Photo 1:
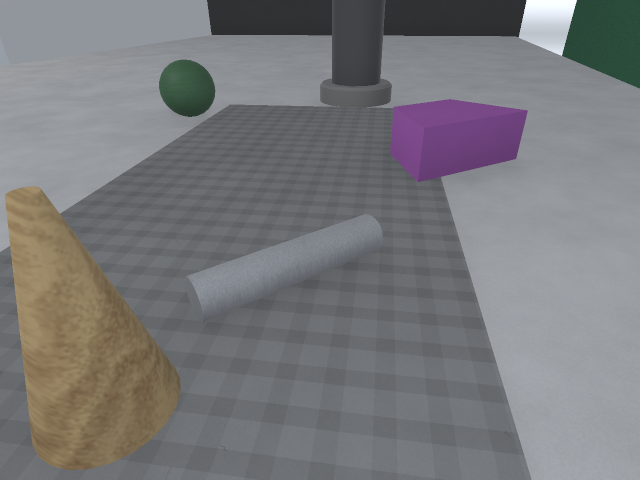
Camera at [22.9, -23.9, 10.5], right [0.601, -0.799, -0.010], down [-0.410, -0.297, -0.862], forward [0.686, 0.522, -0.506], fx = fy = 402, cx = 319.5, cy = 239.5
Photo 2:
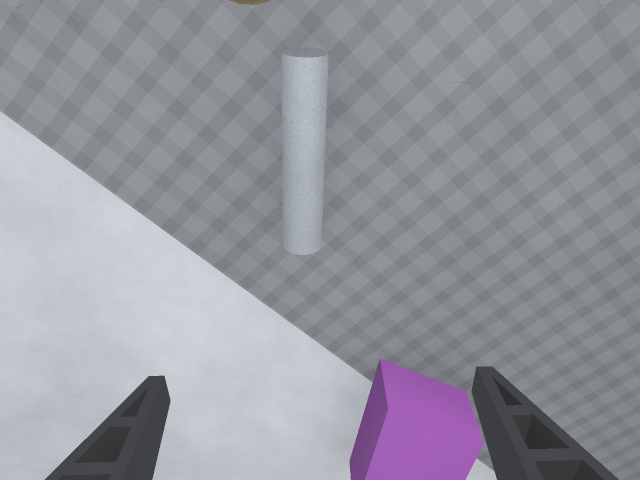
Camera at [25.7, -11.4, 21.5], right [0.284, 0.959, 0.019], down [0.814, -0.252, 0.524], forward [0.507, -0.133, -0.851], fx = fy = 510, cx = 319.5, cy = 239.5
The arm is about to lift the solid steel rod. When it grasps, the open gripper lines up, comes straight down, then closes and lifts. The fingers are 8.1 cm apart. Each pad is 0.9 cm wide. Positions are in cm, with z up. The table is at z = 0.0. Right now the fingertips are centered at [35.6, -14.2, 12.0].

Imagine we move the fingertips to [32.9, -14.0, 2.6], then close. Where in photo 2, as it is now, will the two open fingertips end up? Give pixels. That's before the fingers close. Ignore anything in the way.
[197, 156] and [403, 151]

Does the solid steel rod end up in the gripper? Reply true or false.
false

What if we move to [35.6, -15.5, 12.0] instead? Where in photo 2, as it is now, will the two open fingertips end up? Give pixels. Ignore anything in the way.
[122, 398] and [424, 389]

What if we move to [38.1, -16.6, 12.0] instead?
[130, 462] and [404, 454]

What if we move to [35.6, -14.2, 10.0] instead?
[183, 336] and [455, 328]
